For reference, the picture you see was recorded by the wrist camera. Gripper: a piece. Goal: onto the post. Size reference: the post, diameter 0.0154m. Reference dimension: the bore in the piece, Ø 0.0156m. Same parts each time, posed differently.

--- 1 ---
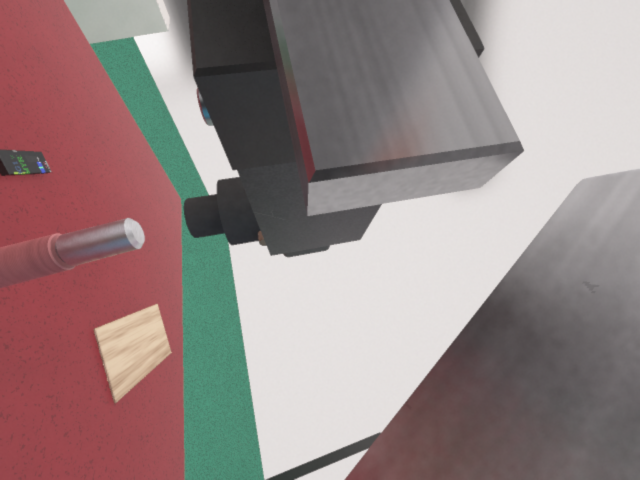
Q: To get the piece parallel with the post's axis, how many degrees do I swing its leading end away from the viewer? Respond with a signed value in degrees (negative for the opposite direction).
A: -3
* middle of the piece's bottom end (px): (191, 218)
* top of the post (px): (138, 232)

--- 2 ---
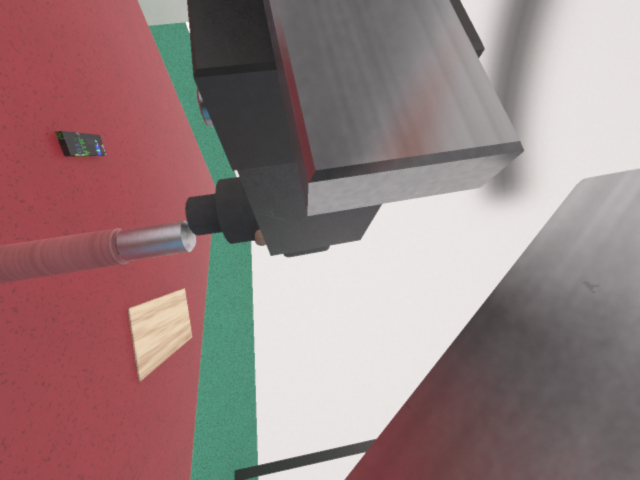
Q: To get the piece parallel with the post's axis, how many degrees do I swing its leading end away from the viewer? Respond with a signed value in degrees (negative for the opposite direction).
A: -3
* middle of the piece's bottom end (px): (194, 216)
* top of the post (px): (191, 235)

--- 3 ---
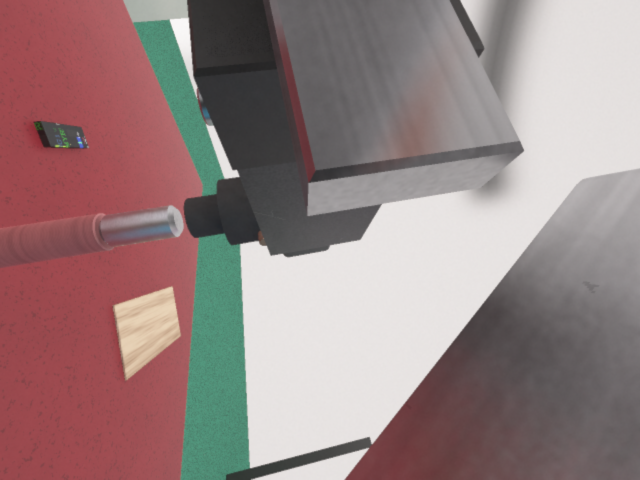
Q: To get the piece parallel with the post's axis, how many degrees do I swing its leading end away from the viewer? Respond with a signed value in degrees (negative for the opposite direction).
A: 0
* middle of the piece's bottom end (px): (191, 218)
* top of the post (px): (178, 220)

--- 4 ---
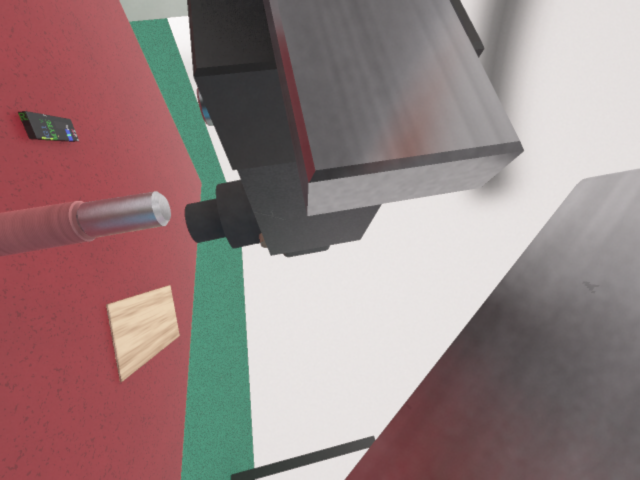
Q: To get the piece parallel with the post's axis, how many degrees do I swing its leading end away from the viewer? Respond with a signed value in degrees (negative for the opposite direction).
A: -1
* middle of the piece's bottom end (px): (192, 223)
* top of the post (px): (165, 208)

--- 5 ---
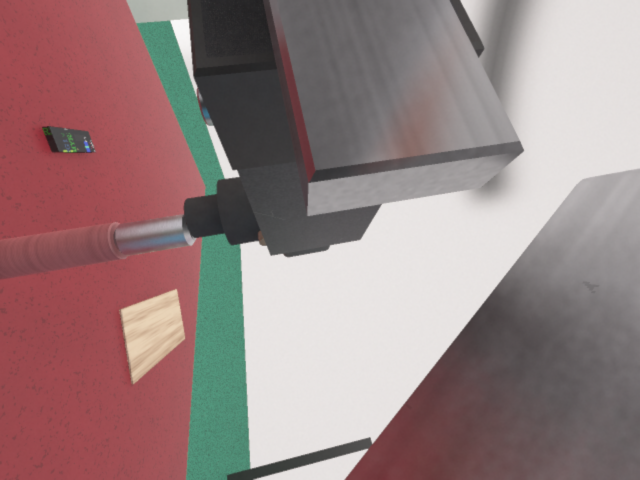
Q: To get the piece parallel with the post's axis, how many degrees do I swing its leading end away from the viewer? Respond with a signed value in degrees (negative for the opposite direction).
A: 0
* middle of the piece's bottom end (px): (191, 218)
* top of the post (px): (192, 229)

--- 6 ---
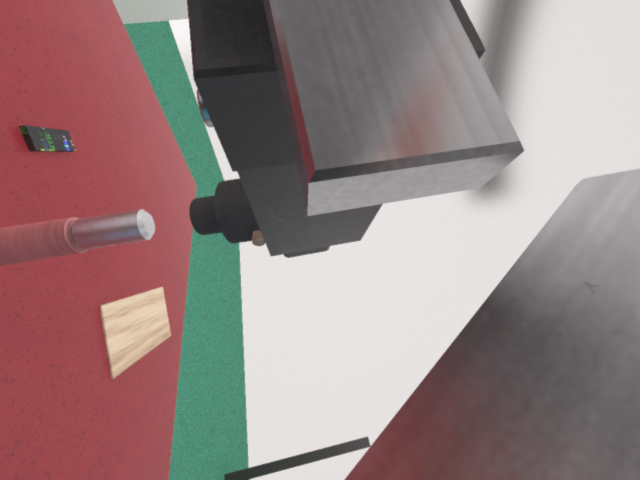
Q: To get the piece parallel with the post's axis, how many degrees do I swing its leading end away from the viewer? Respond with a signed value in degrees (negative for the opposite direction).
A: -13
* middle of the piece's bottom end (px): (199, 216)
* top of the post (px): (149, 224)

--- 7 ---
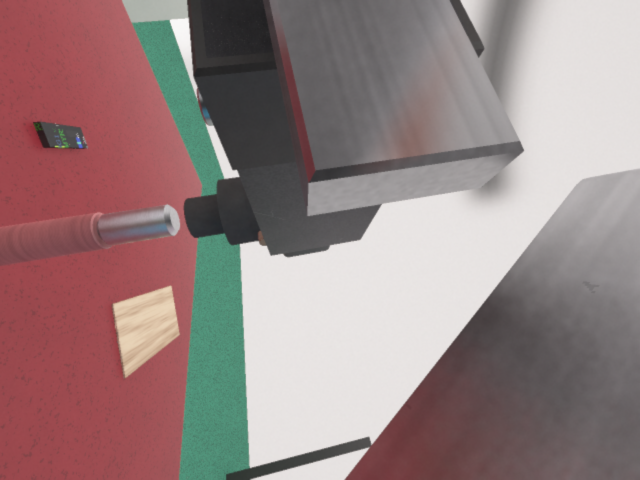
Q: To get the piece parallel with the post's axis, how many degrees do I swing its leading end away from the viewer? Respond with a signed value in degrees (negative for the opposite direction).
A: 0
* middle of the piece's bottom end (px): (191, 218)
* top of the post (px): (175, 219)

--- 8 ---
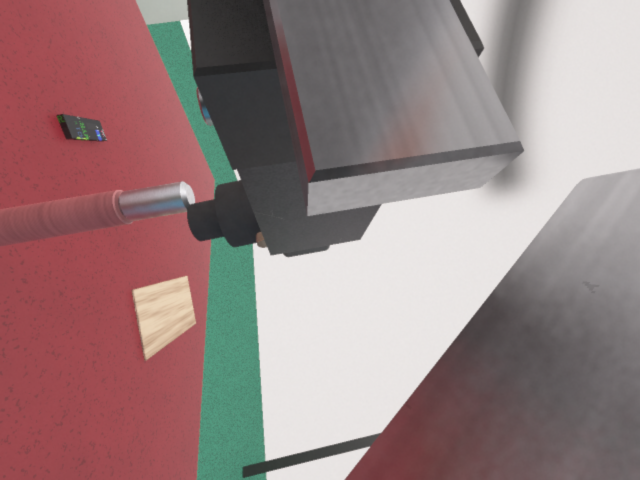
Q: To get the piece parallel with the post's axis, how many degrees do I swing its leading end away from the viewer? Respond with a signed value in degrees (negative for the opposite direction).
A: -5
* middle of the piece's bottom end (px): (196, 222)
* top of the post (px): (190, 195)
